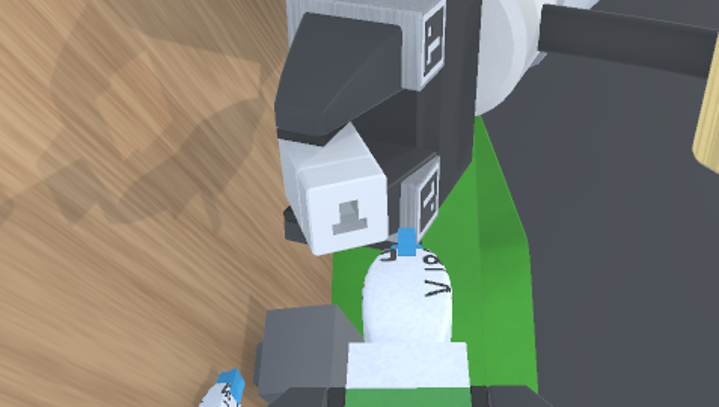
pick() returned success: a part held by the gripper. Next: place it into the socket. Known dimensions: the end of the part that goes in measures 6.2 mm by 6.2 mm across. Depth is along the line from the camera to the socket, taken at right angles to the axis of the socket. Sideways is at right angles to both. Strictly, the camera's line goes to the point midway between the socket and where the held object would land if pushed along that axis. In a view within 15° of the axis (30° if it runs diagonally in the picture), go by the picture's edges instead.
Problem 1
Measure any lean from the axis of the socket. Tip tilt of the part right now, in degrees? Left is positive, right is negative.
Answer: -18°

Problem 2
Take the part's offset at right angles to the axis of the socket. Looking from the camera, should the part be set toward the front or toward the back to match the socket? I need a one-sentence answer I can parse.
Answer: It should be set toward the back.

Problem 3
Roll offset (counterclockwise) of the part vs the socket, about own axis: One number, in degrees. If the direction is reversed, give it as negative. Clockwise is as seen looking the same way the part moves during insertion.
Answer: -1

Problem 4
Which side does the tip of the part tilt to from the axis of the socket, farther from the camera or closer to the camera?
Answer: Farther

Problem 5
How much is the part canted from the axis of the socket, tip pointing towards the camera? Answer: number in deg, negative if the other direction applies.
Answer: -9

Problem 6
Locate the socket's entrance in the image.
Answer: [349, 216]

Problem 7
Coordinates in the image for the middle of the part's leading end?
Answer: [406, 239]

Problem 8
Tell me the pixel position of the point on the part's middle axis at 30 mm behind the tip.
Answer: [407, 363]

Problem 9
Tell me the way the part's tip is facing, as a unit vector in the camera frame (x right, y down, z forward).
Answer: [-0.02, -0.62, 0.78]

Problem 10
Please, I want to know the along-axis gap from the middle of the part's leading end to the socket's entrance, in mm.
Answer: 23.0 mm

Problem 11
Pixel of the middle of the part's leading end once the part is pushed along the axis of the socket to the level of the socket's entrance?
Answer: [365, 171]

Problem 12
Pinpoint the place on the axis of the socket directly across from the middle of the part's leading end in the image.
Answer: [387, 287]

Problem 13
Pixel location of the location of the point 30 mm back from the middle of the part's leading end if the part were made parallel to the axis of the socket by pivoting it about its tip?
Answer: [478, 356]

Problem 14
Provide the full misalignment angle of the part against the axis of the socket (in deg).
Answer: 20°
